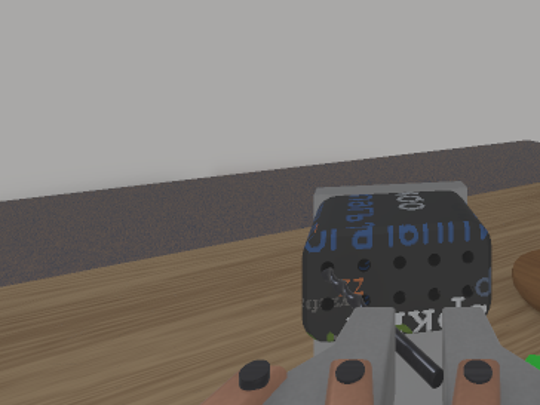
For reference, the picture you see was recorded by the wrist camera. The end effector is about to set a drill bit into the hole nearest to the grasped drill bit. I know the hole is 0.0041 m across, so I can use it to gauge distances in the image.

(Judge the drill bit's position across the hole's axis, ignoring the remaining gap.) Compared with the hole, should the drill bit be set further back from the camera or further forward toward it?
Further back
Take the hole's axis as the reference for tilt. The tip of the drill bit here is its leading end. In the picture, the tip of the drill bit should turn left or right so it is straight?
right
